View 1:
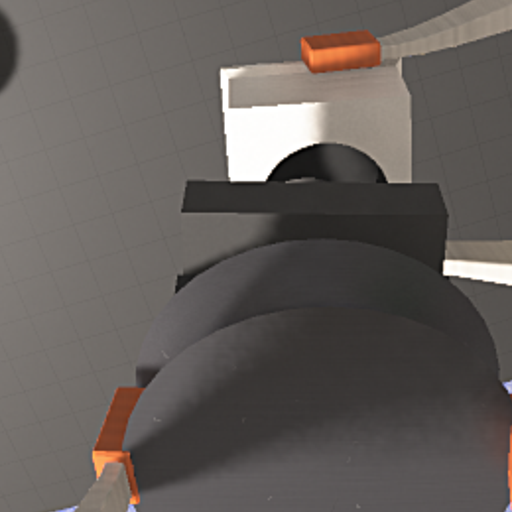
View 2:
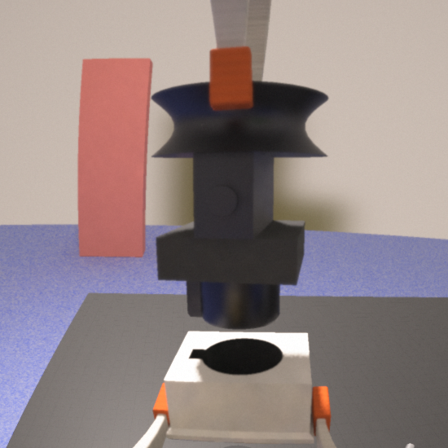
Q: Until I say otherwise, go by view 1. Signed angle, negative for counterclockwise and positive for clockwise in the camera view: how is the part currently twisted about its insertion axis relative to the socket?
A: 5°
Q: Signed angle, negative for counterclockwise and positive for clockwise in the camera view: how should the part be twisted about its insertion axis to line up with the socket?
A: -5°
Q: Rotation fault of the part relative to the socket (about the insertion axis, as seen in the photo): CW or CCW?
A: CW
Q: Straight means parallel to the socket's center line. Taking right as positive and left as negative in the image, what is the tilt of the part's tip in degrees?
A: 3°
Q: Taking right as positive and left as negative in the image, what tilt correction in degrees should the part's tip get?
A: -3°
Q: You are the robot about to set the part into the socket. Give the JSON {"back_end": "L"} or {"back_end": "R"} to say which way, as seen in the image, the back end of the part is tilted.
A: {"back_end": "L"}
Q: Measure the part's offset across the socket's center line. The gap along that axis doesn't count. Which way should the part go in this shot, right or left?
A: It should go right.
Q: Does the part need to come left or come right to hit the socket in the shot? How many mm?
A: Right, 5.0 mm
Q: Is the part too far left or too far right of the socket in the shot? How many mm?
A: Left, 5.0 mm
